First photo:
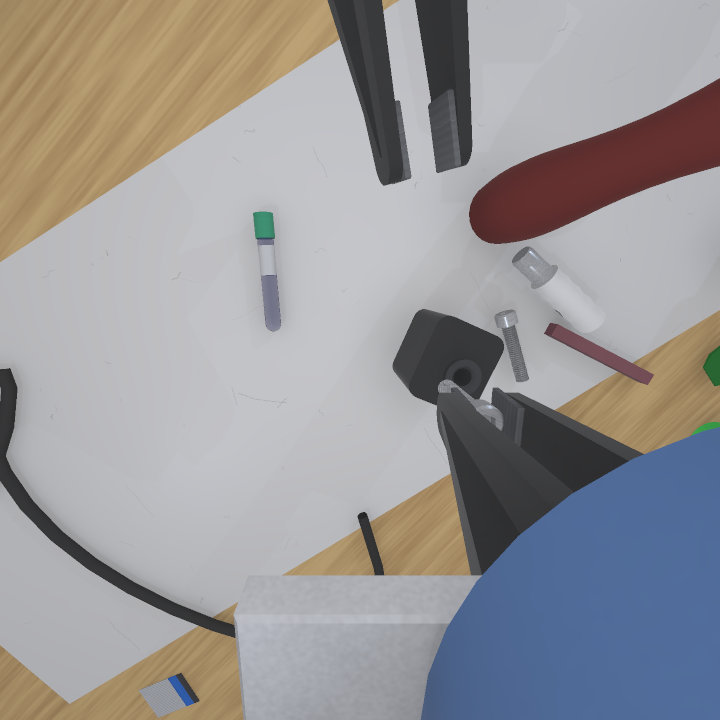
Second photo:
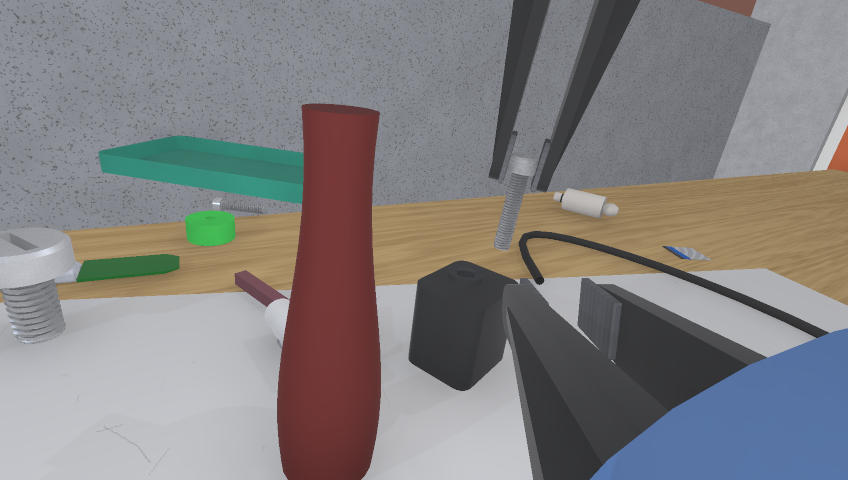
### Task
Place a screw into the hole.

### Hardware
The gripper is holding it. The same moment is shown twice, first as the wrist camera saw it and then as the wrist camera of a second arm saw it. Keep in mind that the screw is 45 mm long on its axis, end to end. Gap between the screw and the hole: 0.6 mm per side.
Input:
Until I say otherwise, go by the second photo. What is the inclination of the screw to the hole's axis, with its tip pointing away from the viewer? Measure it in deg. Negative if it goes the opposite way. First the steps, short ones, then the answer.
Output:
Tip at [501, 247]
30 mm back along its center line: [516, 187]
If it were straight, that would be at [513, 186]
The difference has a component of 0.5 px toward the viewer
At about 0.52 px/mm, that's 0.5 / 0.52 = 1.0 mm
Its back end leans asin(1.0 / 30) = 2° that way, so its tip points away from the viewer
=> 2

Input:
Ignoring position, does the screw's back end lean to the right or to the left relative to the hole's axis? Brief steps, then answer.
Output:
Tip at [501, 247]
30 mm back along its center line: [516, 187]
If it were straight, that would be at [513, 186]
The difference has a component of 3.6 px to the right
At about 2.26 px/mm, that's 3.6 / 2.26 = 1.6 mm
Its back end leans asin(1.6 / 30) = 3° that way, so its tip points to the left
=> Right

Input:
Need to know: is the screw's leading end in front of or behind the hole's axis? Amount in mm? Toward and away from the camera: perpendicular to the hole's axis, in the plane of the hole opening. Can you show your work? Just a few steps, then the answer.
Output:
The second photo: tip at [501, 247], hole at [466, 272]
The first photo: tip at [446, 387], hole at [463, 378]
Let g be the gap along the axis, d the offset away from the second photo's camera, and s the offset to the right in the second photo
s ≈ 14.5 mm
In the second photo it looks 14.6 mm out along the axis: 0.9 g + 0.43 d - 0.02 s = 14.6
In the first photo it looks 7.9 mm across the axis (down is positive): 0.8 d + 0.6 s = 7.9
Solving: g = 17.0 mm, d = -1.0 mm
=> 1.0 mm in front
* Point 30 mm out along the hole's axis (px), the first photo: [491, 397]
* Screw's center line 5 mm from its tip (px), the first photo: [449, 390]
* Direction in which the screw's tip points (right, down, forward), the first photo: [-0.04, -0.18, 0.98]
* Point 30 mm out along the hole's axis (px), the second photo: [475, 215]
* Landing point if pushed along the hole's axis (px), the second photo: [495, 278]
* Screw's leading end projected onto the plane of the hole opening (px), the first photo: [434, 377]

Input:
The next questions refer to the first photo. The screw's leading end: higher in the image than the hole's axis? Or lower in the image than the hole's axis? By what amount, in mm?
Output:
0.4 mm higher
